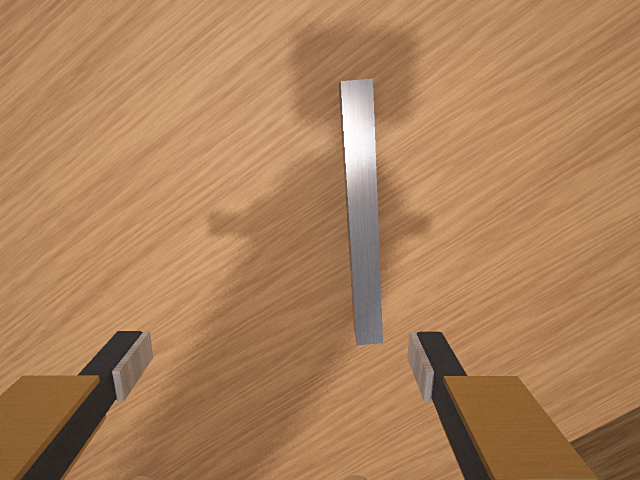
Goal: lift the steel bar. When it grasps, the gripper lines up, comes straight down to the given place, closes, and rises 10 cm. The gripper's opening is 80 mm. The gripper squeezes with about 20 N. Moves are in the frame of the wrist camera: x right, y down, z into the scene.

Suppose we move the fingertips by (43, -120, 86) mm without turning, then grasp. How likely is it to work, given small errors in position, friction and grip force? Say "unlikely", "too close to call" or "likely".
too close to call

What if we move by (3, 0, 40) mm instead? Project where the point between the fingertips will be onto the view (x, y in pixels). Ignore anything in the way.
(297, 319)

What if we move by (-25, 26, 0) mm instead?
(201, 426)

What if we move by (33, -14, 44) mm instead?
(369, 283)

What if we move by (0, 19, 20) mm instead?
(286, 383)
